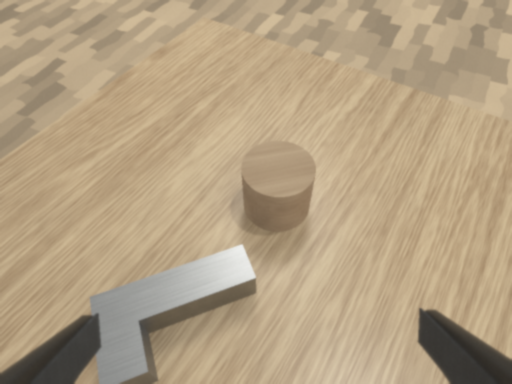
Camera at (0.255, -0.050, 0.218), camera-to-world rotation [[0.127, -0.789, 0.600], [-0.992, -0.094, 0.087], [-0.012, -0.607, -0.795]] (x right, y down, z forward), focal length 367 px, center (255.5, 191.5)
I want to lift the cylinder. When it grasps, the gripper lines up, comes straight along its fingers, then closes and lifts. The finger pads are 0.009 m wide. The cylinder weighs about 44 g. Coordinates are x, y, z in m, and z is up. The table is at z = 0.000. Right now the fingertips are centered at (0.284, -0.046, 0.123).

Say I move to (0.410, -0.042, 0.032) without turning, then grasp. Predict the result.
It's held firmly, and lifts cleanly.

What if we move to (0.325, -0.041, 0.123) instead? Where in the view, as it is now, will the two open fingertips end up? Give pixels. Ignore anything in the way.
(134, 199) and (385, 195)

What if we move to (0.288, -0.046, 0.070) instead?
(153, 362) and (368, 359)

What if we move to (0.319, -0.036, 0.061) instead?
(157, 289) and (337, 287)

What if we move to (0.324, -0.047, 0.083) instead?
(174, 260) and (374, 257)

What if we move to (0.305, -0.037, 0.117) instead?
(105, 262) and (372, 258)

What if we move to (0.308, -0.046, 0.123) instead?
(131, 248) and (407, 243)

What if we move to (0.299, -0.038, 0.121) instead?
(97, 274) and (381, 270)
